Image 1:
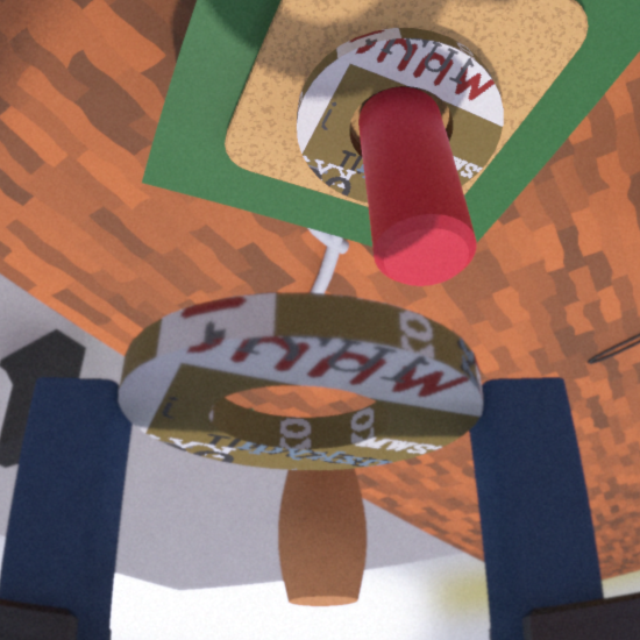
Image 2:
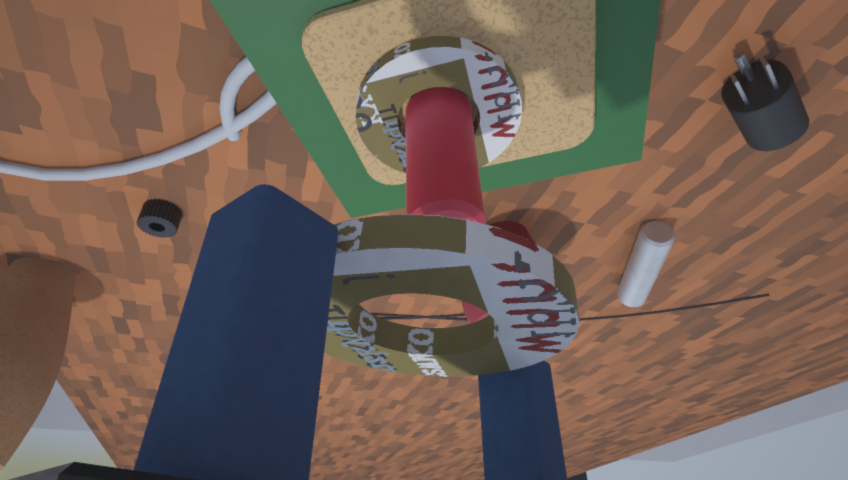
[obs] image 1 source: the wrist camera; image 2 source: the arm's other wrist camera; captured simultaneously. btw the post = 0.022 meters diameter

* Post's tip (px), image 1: [426, 258]
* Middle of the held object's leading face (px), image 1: [300, 386]
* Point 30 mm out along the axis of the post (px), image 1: [447, 384]
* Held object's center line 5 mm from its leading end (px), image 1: [300, 416]
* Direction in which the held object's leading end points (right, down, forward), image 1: [0.03, -0.86, 0.50]
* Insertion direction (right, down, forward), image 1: [0.00, -0.80, 0.59]
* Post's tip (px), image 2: [446, 230]
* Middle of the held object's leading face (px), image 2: [425, 298]
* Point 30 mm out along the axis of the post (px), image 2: [453, 330]
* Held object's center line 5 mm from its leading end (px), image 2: [423, 323]
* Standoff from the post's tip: 36.4 mm
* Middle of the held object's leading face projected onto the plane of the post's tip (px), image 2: [420, 159]
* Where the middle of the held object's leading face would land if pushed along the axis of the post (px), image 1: [300, 219]
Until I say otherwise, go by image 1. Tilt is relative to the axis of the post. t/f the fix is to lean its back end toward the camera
true
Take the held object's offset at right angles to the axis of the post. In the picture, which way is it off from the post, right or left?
left
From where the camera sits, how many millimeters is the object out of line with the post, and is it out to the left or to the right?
24.2 mm, to the left
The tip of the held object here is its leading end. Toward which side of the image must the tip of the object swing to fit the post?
Left
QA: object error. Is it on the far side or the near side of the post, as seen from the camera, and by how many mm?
Near side, 15.0 mm
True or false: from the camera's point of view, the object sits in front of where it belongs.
True
